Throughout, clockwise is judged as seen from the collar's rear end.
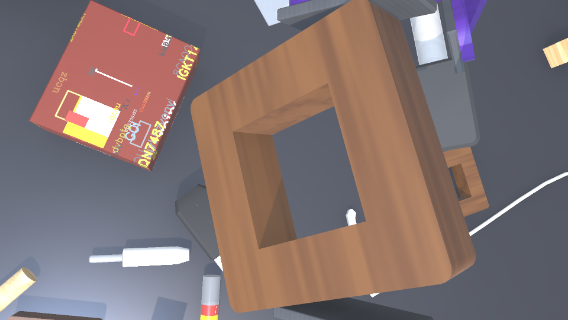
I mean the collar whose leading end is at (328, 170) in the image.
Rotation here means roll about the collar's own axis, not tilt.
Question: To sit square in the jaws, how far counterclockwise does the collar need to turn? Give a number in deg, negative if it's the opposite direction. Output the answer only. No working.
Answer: -18

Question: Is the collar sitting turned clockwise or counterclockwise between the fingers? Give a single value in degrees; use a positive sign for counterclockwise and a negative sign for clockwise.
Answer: 18
